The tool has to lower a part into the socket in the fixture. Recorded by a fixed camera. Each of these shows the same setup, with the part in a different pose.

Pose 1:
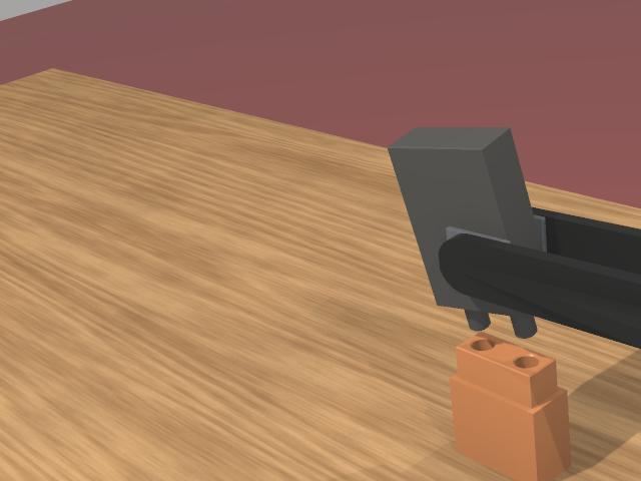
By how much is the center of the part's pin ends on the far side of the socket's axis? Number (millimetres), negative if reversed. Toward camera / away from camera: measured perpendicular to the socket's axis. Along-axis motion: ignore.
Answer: 0.0
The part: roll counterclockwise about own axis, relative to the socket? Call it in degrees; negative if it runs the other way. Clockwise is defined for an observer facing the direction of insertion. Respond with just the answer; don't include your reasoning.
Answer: 6
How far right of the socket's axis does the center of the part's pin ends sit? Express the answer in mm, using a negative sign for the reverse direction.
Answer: 0.2
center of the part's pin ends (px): (503, 329)
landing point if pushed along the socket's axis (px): (504, 352)
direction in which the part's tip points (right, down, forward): [0.31, 0.87, 0.39]

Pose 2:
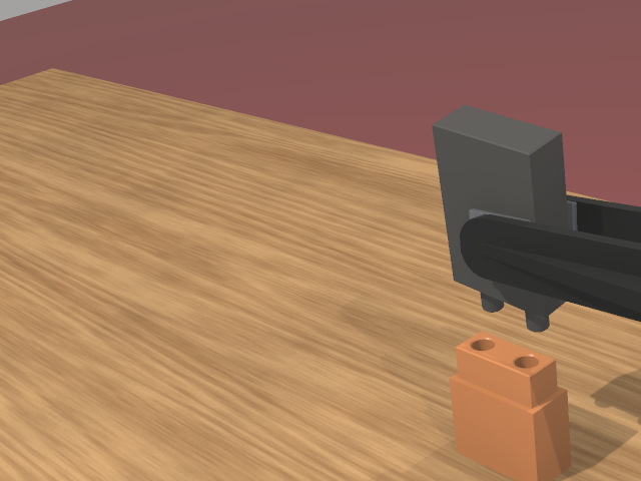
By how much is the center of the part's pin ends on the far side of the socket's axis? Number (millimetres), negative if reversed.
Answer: 0.6
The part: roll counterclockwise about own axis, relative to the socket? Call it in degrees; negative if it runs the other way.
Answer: 0
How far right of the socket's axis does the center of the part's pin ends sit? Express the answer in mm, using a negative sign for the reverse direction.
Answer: 4.0
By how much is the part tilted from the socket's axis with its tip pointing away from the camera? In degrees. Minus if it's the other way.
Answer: 8
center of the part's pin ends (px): (515, 316)
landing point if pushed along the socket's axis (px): (517, 350)
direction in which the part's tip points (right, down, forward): [0.18, 0.83, 0.53]

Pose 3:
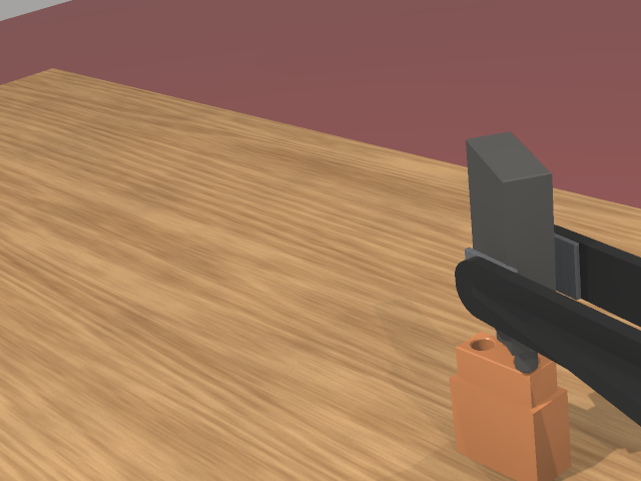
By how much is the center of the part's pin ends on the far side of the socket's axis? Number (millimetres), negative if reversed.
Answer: -3.4
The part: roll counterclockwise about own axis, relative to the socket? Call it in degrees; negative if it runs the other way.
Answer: -32
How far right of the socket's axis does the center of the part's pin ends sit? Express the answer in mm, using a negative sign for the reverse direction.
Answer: 3.7
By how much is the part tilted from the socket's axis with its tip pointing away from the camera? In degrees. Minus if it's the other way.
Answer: 1
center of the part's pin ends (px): (516, 353)
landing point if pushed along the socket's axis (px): (517, 357)
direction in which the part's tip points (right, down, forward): [0.12, 0.90, 0.43]
